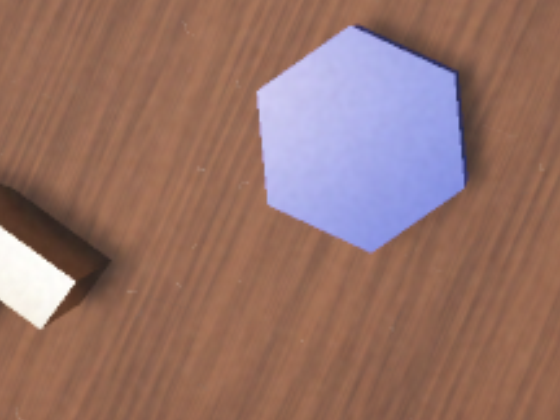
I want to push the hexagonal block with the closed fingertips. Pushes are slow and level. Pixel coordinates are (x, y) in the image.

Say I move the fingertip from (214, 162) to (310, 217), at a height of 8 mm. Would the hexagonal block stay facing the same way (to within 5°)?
No
